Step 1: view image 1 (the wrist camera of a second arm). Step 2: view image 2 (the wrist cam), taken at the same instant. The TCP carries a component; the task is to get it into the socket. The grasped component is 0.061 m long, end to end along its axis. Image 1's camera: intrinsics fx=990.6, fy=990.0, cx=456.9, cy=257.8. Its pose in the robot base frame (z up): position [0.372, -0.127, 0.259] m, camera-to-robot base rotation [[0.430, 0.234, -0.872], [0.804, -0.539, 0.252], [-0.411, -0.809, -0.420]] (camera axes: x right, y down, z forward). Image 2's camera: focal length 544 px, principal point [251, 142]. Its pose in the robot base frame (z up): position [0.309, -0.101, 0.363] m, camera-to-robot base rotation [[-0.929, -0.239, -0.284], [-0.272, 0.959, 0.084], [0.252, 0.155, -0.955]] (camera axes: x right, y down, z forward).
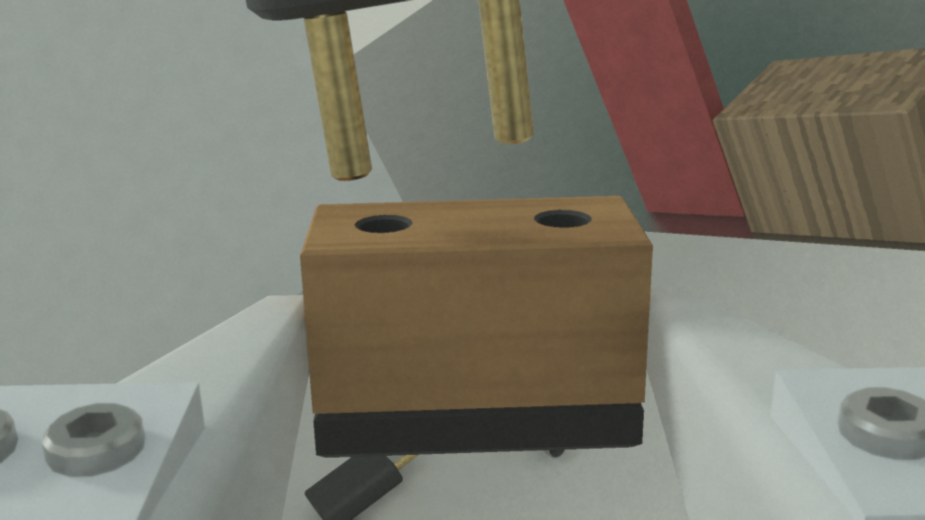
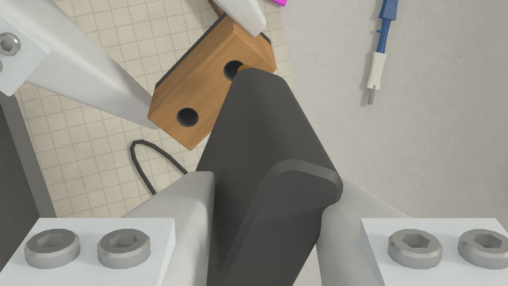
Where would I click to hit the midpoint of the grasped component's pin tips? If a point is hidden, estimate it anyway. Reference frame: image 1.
[435, 158]
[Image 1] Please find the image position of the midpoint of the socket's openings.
[473, 221]
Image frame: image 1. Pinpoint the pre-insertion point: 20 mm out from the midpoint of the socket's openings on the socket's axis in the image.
[470, 29]
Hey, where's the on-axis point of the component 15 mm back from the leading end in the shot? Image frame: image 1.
[416, 16]
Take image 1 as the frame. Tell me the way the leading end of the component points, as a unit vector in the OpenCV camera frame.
[0.13, 0.94, 0.32]
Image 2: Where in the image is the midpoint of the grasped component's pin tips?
[231, 104]
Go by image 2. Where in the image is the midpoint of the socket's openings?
[210, 94]
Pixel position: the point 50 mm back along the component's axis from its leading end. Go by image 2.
[262, 213]
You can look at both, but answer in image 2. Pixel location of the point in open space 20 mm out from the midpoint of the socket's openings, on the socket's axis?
[209, 130]
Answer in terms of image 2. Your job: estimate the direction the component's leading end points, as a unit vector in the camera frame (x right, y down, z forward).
[-0.15, -0.45, 0.88]
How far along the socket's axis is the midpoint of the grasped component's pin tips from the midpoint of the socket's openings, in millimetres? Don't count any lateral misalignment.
5.9 mm
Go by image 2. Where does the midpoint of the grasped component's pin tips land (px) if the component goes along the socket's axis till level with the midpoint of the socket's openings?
[231, 94]
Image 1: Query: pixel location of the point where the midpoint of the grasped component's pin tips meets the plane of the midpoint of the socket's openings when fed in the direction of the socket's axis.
[437, 210]
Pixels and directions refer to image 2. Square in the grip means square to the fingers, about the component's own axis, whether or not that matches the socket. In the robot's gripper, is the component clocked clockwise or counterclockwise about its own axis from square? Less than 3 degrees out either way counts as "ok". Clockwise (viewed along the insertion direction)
clockwise
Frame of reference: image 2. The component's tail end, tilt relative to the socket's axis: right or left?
right
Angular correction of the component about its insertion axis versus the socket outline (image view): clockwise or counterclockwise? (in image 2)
clockwise
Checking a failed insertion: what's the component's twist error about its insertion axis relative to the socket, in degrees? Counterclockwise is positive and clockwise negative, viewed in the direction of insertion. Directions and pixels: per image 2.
21°
